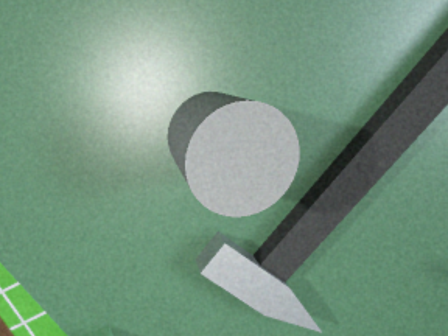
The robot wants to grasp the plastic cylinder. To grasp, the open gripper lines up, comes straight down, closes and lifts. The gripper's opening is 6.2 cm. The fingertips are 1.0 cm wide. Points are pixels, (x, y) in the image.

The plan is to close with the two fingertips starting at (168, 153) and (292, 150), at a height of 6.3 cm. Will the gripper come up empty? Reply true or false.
false
